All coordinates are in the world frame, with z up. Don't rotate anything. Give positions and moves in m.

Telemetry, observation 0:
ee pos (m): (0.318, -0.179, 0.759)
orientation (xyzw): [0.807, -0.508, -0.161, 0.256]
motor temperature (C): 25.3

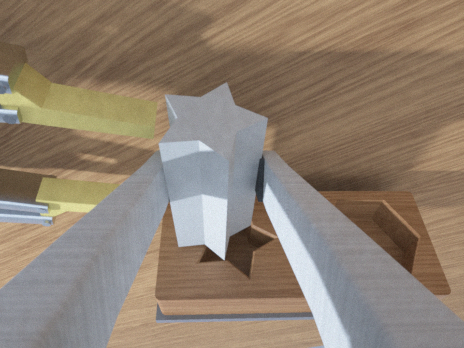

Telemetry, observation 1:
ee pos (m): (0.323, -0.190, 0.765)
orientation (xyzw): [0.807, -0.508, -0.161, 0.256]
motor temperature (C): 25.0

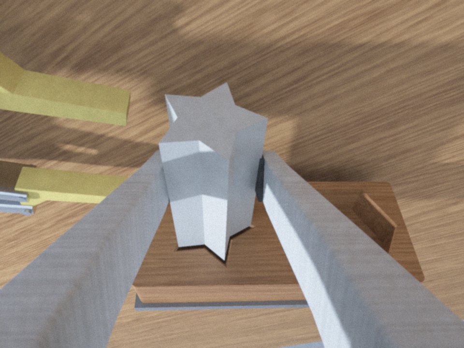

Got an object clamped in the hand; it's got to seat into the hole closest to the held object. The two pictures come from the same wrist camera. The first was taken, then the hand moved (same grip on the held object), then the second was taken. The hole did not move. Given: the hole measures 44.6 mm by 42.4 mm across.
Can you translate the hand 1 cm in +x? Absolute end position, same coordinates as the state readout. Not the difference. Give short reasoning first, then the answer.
Now at (0.323, -0.190, 0.765)
Move by (0.010, 0.000, 0.000)
x: 0.323 + 0.010 = 0.333
y: -0.190 + 0.000 = -0.190
z: 0.765 + 0.000 = 0.765
Answer: (0.333, -0.190, 0.765)
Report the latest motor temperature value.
25.0 C
